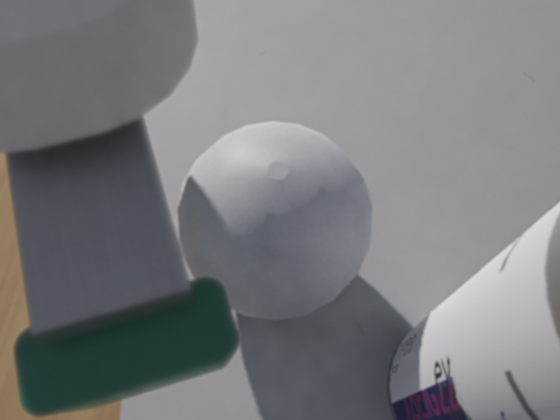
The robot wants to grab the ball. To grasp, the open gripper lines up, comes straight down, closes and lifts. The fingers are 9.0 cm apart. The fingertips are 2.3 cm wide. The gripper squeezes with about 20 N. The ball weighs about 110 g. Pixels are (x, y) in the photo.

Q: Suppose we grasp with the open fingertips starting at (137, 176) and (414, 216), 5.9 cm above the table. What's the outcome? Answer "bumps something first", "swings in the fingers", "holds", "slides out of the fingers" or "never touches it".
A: slides out of the fingers
